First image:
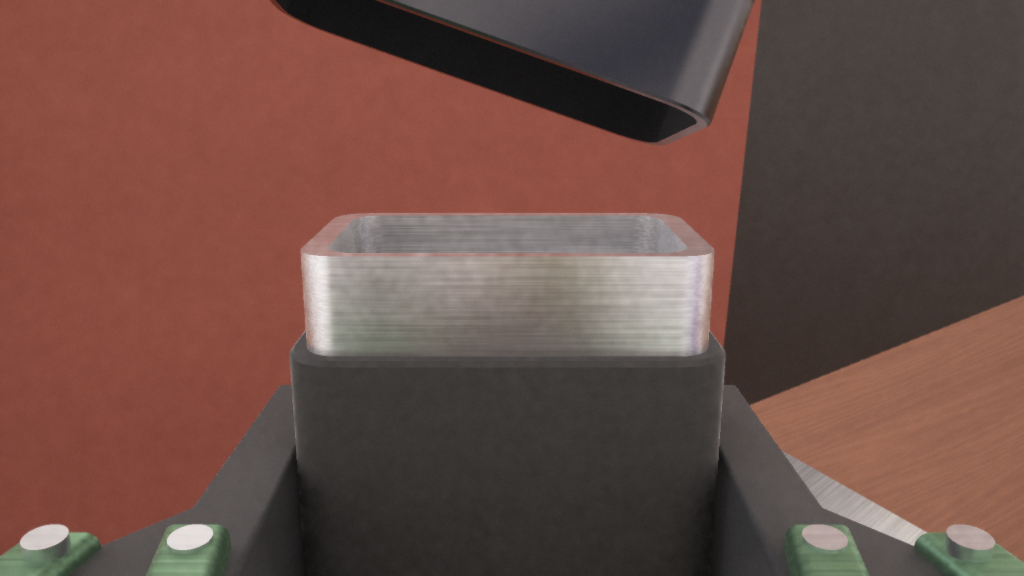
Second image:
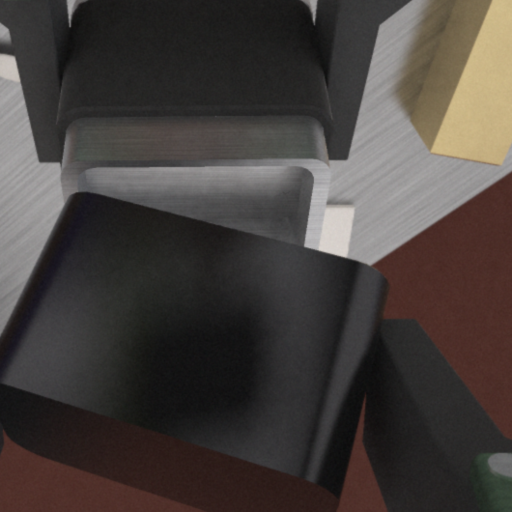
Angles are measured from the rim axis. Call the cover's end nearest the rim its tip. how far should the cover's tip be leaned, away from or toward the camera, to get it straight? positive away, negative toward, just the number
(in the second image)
+10°
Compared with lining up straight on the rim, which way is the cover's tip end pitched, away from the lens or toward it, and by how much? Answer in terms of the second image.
Toward the lens, 10°
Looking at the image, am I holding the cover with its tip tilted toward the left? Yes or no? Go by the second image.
No
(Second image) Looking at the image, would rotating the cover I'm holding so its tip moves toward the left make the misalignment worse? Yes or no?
No
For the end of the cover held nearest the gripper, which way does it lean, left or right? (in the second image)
left
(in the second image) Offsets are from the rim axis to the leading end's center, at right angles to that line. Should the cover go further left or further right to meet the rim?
left
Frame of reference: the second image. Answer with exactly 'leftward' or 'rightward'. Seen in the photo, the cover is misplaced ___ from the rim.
rightward
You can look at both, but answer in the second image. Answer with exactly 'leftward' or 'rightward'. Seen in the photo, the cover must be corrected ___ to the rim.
leftward
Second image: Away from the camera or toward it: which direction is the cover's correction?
Away from the camera.
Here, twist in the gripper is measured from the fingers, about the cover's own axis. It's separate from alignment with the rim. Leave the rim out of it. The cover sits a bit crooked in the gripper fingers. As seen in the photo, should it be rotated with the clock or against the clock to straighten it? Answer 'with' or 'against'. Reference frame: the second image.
with
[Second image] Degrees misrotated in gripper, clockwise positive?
-2°
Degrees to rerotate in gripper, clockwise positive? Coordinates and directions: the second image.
+2°
